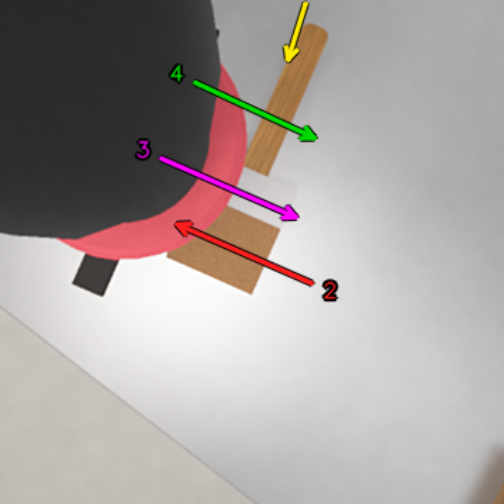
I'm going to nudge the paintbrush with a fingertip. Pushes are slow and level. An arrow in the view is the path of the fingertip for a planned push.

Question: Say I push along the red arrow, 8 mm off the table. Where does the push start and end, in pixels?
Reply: From [311, 283] to [177, 224]

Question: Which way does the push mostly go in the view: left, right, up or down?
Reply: left

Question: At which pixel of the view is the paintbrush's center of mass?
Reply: [249, 181]

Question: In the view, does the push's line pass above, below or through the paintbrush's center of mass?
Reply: Below it

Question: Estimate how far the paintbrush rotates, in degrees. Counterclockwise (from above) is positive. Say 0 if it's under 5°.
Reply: -36
